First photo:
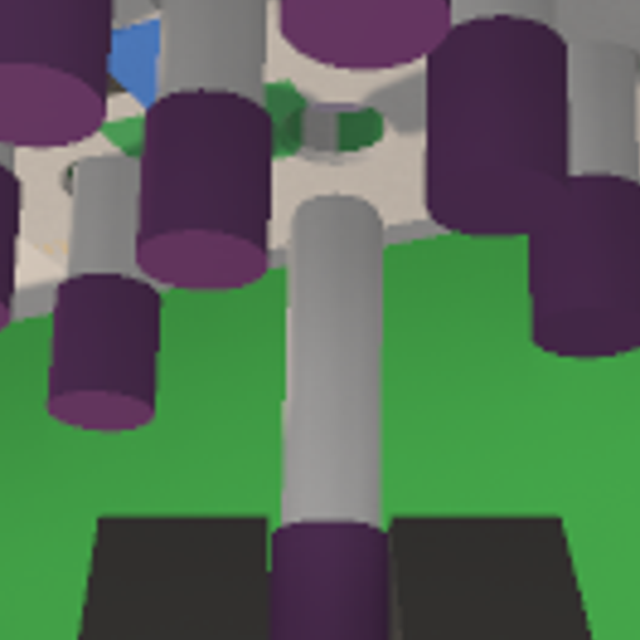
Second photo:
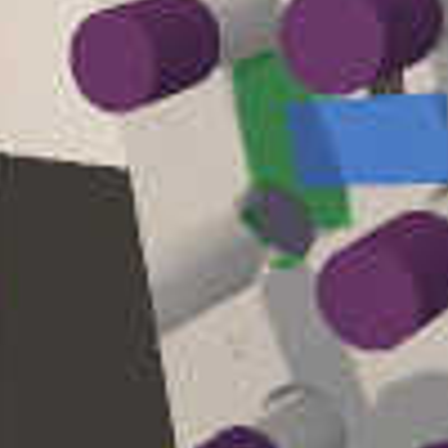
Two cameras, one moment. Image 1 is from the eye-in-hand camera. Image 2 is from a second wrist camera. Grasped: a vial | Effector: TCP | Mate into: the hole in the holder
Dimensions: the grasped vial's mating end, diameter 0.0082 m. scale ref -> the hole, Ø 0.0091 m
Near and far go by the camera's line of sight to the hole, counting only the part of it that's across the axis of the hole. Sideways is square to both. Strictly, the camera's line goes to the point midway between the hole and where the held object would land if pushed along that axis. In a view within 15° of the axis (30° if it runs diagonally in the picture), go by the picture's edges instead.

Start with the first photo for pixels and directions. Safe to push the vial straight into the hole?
Yes. It's lined up and straight, so push it straight in.
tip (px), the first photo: [336, 214]
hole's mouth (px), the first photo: [336, 134]
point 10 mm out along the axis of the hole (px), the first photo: [333, 236]
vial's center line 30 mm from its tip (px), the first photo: [330, 543]
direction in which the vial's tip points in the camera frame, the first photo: [0.03, -0.95, 0.30]
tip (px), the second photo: [231, 251]
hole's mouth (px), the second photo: [271, 230]
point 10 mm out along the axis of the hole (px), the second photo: [222, 257]
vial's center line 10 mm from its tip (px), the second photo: [178, 280]
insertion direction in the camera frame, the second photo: [0.63, -0.31, 0.71]
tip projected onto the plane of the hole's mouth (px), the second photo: [269, 230]
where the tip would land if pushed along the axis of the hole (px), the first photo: [338, 136]
